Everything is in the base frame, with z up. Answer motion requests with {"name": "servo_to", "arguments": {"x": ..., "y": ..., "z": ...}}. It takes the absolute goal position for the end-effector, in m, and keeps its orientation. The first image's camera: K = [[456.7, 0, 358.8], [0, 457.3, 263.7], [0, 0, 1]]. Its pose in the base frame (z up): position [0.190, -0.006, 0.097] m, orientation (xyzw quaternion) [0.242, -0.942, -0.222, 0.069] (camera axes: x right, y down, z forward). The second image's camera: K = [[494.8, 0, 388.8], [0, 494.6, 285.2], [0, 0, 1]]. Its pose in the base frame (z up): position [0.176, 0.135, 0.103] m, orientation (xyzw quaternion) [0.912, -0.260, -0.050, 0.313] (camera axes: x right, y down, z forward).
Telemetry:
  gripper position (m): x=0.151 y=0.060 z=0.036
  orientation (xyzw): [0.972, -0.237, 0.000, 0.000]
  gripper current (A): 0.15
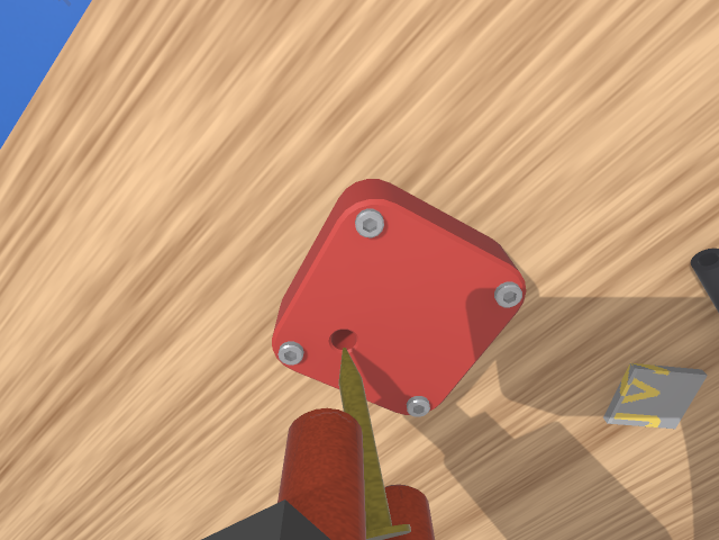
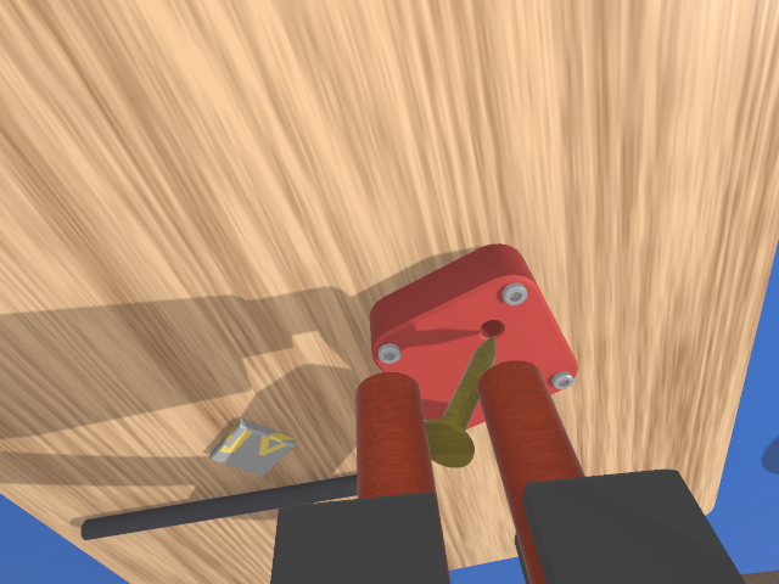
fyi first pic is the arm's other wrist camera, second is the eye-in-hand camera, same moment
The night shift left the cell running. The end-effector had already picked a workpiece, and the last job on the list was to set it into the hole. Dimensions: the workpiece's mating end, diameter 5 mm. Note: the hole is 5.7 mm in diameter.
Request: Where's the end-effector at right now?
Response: x=0.151 y=0.060 z=0.036
